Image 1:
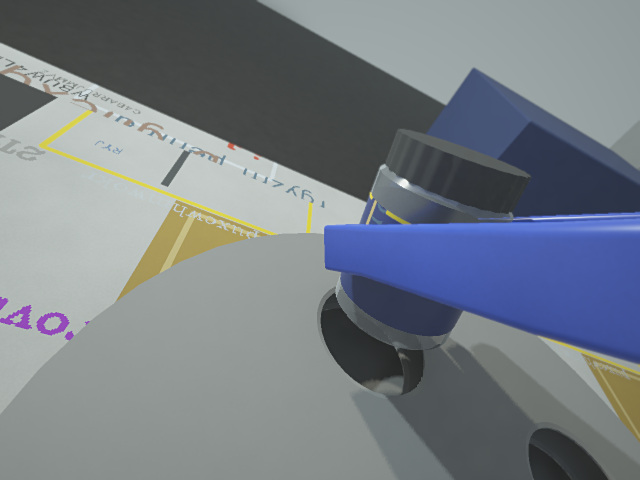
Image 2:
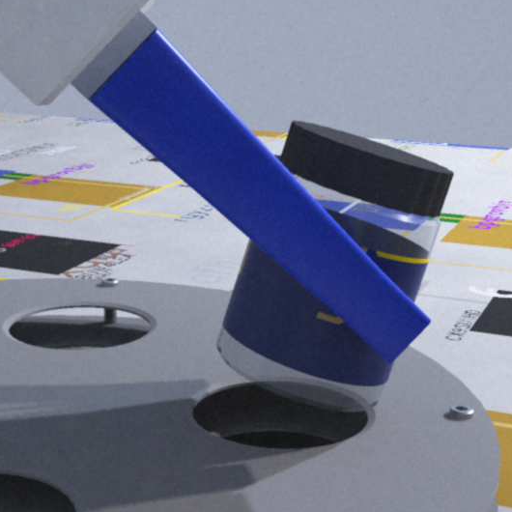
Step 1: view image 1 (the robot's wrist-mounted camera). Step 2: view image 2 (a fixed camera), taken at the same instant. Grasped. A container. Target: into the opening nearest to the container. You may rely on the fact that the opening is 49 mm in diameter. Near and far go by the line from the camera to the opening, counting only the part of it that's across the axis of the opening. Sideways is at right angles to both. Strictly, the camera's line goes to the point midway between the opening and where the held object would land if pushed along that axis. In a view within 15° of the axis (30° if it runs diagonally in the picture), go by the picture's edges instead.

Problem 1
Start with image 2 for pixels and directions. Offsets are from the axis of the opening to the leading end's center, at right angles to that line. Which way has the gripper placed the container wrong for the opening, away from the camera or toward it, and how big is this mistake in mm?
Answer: Toward the camera, 2 mm.
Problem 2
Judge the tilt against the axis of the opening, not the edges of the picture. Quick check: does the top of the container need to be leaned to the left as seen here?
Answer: Yes.
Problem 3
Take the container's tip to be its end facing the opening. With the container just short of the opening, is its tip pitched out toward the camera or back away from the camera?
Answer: Out toward the camera
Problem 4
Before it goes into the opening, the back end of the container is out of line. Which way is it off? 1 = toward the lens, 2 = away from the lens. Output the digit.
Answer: 2
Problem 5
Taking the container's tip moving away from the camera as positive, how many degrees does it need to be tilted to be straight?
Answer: 4°
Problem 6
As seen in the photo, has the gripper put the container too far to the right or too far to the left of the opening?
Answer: It has put it too far to the right.
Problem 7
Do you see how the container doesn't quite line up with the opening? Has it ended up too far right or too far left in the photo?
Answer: It's ended up too far right.
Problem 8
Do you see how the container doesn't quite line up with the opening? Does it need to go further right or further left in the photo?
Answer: It needs to go further left.
